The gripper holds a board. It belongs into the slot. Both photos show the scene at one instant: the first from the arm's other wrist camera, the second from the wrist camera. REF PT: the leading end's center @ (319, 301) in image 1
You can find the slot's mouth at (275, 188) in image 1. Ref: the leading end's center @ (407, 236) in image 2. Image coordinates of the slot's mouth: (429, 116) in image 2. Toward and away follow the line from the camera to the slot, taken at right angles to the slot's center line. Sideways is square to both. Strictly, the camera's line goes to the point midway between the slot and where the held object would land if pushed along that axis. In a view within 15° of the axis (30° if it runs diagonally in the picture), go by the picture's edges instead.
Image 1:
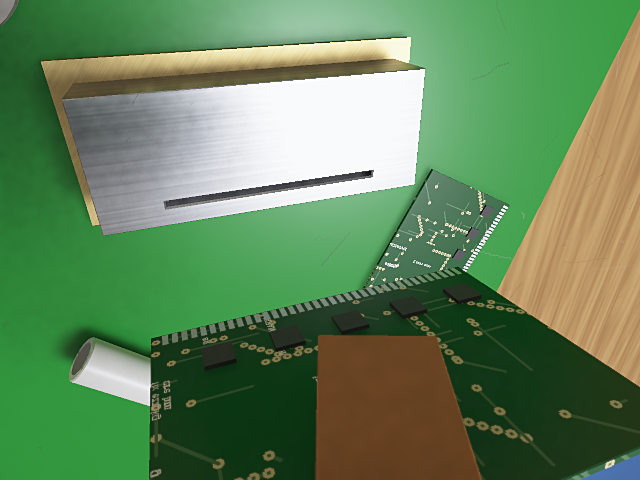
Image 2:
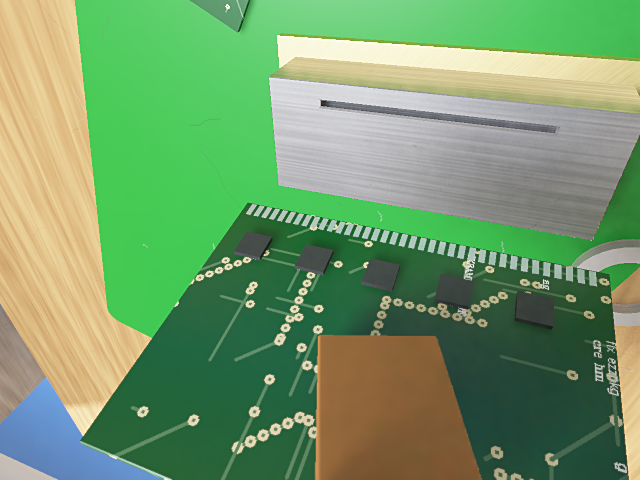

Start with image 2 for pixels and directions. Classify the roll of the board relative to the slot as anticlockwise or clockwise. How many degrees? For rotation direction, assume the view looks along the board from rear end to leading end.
0 degrees
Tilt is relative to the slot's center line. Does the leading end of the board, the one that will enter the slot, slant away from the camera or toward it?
toward
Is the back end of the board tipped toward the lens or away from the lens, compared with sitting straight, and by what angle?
Away from the lens, 8°
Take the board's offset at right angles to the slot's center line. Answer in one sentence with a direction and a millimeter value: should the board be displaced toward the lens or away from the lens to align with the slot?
It should be displaced 2 mm away from the lens.
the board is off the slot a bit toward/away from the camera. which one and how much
toward, 2 mm
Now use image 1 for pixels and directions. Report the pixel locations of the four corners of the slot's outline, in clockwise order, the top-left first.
(169, 201), (369, 171), (368, 176), (170, 207)
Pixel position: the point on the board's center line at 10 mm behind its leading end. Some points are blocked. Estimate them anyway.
(334, 322)
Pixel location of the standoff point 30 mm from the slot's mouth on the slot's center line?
(299, 224)
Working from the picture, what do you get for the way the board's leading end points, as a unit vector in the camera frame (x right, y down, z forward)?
[-0.33, -0.34, 0.88]
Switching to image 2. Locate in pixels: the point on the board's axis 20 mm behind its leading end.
(384, 309)
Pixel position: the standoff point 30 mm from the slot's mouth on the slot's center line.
(412, 157)
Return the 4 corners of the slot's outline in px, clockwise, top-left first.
(323, 101), (552, 127), (550, 133), (323, 107)
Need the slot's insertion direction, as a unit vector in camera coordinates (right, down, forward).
[0.34, -0.58, 0.74]
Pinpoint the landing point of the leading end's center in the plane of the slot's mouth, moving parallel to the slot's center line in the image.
(448, 116)
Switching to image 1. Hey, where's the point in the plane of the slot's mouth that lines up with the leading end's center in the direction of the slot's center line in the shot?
(259, 192)
